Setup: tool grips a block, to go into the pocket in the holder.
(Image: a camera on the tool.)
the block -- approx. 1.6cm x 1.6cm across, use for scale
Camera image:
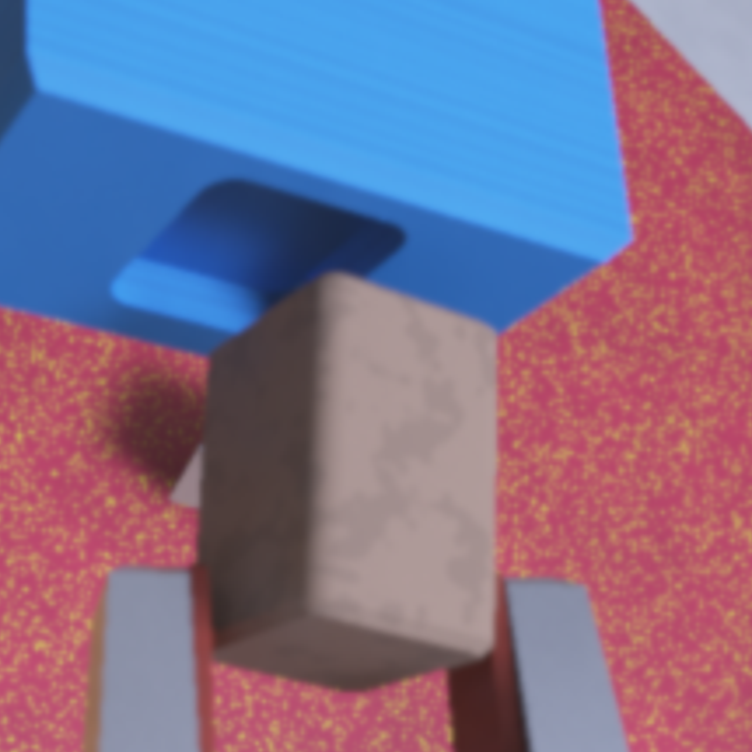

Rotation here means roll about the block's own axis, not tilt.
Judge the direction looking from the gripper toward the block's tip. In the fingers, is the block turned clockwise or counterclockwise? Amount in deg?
22 degrees clockwise
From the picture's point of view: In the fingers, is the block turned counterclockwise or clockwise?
clockwise
